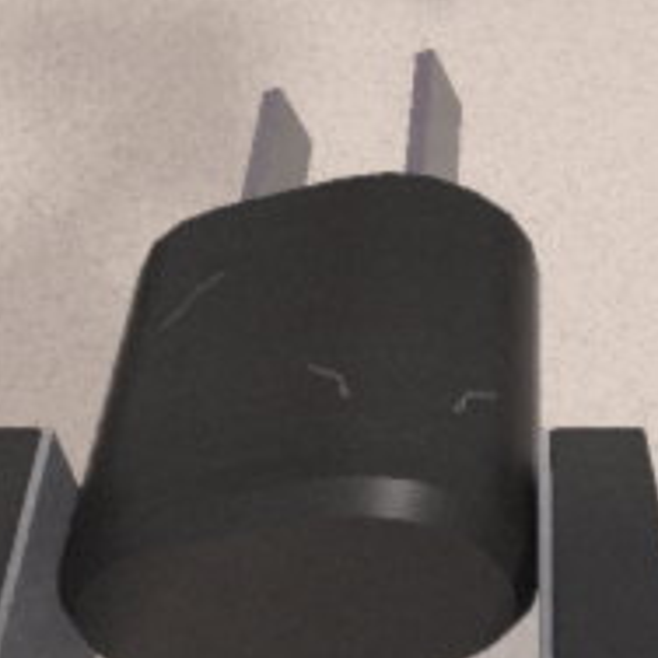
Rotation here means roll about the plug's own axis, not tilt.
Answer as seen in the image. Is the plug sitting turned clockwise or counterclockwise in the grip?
Counterclockwise
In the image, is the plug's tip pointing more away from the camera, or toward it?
Away
